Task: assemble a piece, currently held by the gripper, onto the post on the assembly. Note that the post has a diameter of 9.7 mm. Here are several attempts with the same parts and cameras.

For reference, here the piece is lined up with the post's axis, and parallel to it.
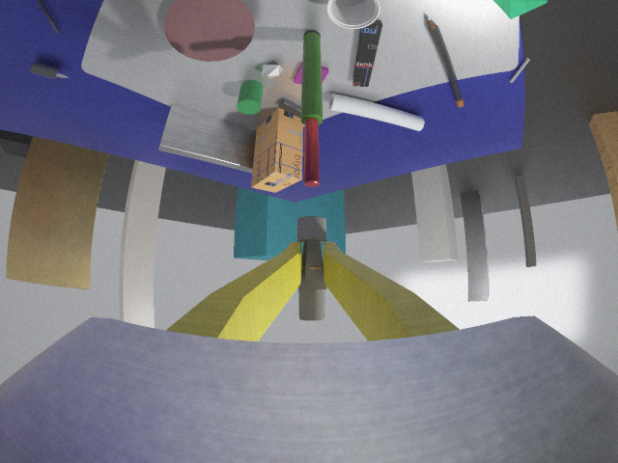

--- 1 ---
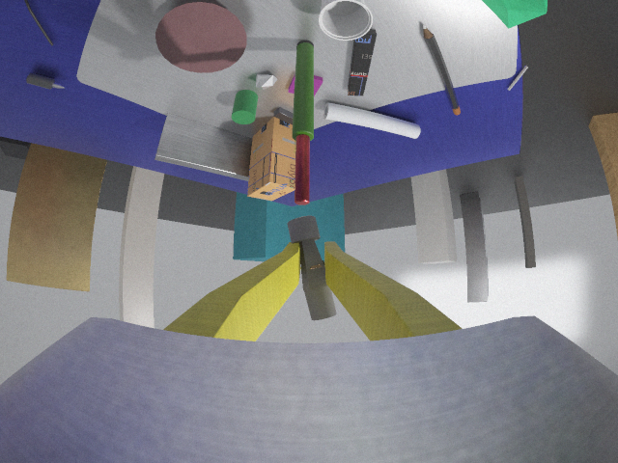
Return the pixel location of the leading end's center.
(301, 220)
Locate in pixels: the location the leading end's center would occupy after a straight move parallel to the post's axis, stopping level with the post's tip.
(301, 201)
